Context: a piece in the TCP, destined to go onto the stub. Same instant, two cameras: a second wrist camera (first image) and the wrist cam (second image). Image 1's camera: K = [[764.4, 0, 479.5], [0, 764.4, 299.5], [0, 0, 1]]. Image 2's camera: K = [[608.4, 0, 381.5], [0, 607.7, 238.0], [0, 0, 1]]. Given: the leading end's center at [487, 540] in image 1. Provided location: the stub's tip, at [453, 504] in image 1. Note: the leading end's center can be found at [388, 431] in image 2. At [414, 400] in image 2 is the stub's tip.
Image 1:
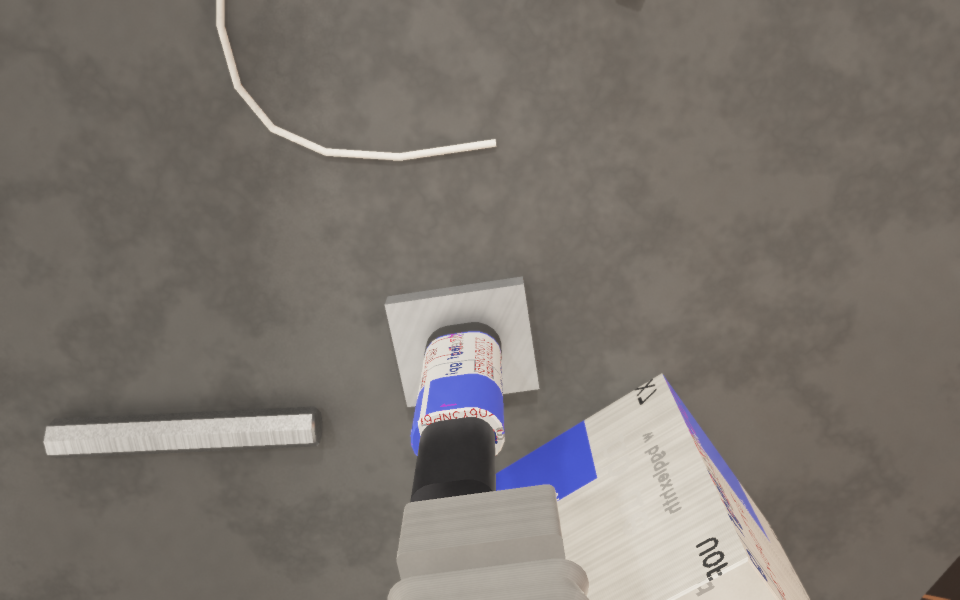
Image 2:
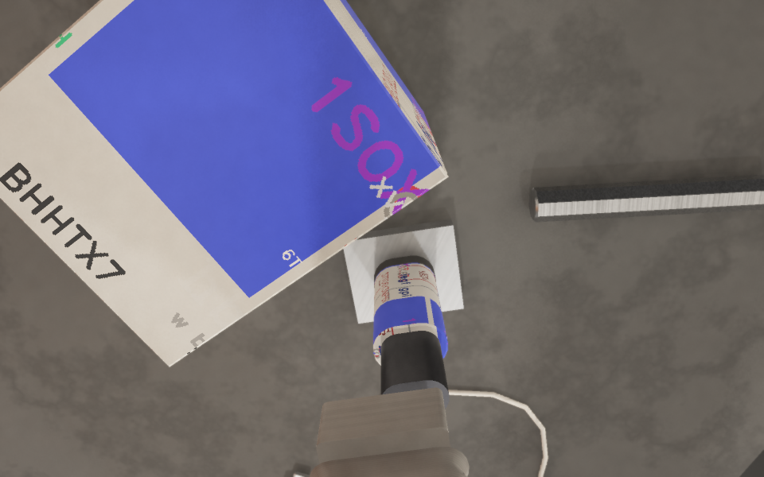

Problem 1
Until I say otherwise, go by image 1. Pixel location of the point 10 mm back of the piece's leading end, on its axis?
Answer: [487, 573]
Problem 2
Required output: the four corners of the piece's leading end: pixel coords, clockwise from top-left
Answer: [402, 502], [554, 482], [568, 576], [424, 594]
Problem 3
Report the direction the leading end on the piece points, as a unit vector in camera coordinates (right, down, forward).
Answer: [0.00, -0.37, 0.93]
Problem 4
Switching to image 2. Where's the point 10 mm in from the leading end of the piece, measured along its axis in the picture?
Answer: [388, 458]
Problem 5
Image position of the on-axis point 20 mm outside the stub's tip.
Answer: [419, 448]
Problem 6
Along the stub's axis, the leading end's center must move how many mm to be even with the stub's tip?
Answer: 12.8 mm
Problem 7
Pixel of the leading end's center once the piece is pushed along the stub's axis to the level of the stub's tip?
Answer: [387, 402]
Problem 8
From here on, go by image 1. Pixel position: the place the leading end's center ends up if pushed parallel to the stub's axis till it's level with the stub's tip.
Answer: [487, 502]
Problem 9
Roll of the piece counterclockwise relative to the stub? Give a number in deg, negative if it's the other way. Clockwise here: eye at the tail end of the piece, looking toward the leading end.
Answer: 0
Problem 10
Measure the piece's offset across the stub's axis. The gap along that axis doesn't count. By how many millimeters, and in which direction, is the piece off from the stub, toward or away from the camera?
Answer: 0.8 mm toward the camera
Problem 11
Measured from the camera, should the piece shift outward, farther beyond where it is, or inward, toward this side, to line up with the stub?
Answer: Outward
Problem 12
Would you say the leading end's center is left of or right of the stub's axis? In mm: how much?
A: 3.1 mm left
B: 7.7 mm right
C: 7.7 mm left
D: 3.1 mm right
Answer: B
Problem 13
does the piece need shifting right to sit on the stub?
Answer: no
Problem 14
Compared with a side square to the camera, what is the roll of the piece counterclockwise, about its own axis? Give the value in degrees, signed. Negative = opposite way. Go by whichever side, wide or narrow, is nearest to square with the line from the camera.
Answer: 9
